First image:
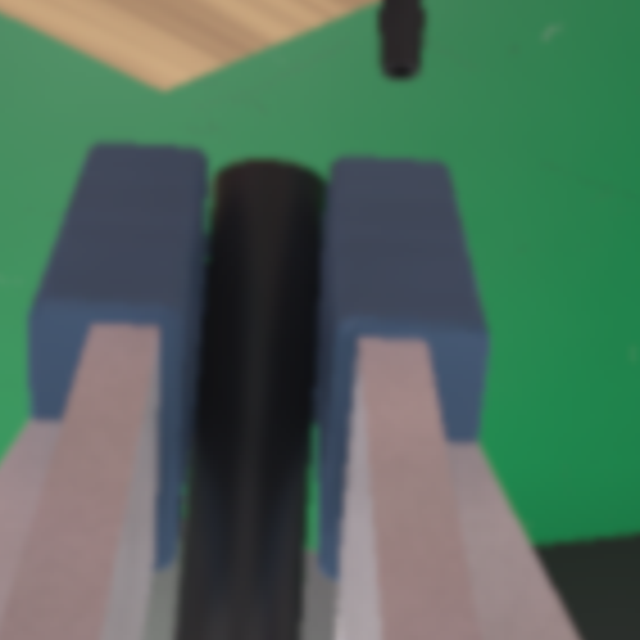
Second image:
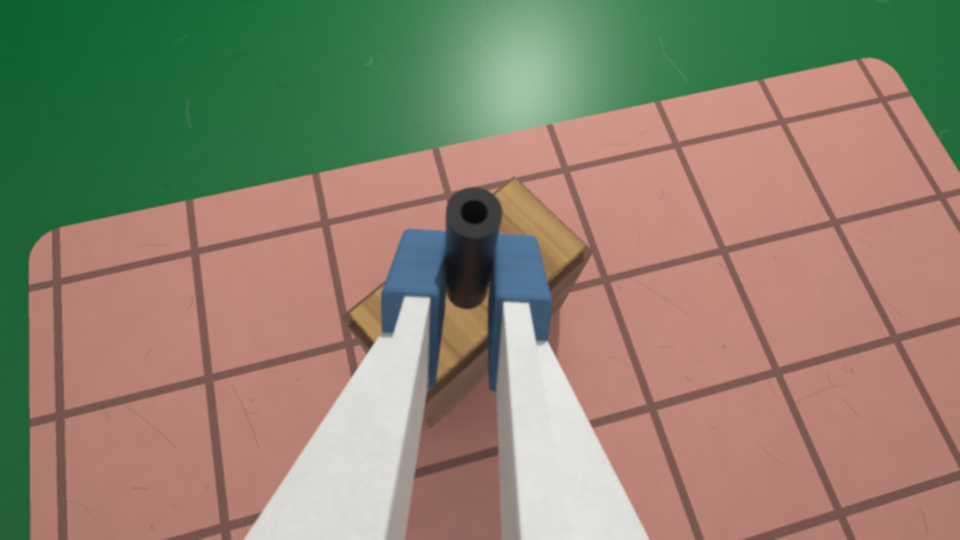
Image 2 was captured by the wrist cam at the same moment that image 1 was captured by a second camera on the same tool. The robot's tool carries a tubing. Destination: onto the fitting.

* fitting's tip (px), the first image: (400, 71)
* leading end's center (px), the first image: (270, 179)
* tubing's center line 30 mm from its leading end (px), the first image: (244, 543)
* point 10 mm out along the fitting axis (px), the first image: (398, 182)
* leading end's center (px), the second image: (466, 289)
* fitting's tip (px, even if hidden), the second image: (423, 313)
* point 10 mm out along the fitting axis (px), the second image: (420, 301)
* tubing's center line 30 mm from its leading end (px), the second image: (472, 234)
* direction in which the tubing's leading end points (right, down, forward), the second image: [-0.05, 0.37, 0.93]
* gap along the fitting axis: 8.7 mm
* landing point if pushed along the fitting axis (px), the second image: (466, 301)
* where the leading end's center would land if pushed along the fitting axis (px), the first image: (275, 85)

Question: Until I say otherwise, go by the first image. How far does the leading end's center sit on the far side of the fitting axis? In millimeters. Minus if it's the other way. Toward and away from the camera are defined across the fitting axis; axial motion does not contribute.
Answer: +3.3

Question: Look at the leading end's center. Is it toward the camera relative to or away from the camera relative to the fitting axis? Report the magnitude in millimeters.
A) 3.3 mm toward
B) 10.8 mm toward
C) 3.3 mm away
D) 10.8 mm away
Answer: C

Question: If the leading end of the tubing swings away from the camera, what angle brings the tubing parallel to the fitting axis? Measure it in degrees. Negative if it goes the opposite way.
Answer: +1
